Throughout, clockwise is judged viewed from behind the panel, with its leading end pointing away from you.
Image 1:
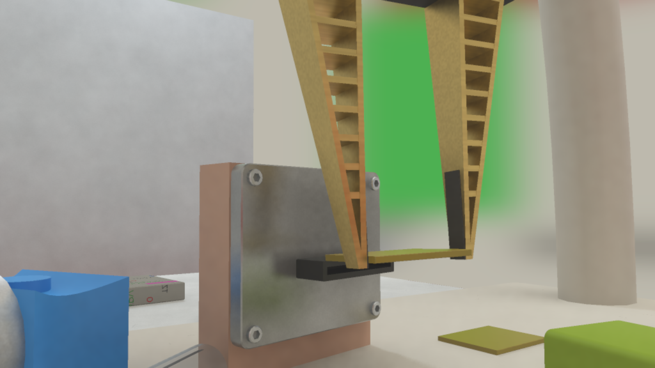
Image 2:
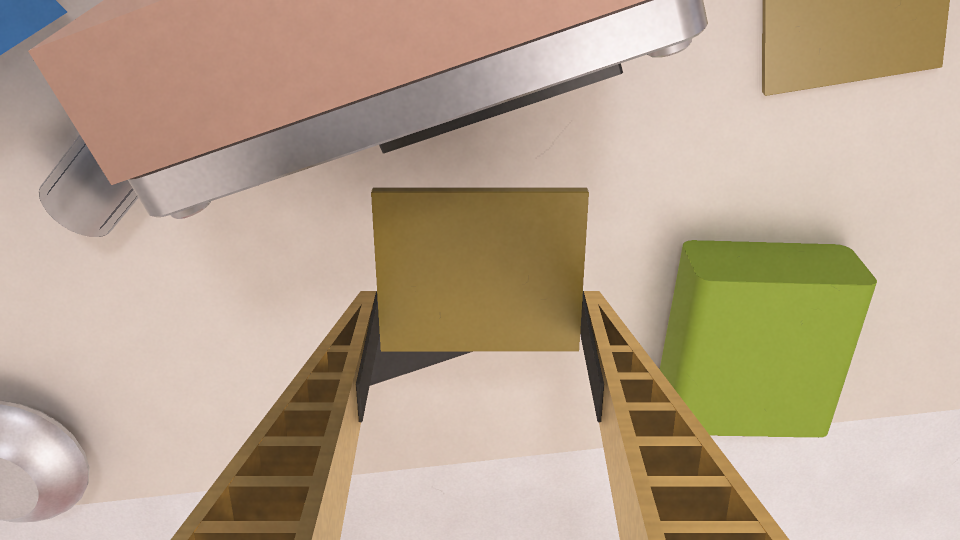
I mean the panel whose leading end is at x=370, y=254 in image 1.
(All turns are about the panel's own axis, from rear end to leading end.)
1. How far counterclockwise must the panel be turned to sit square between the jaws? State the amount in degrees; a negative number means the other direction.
0
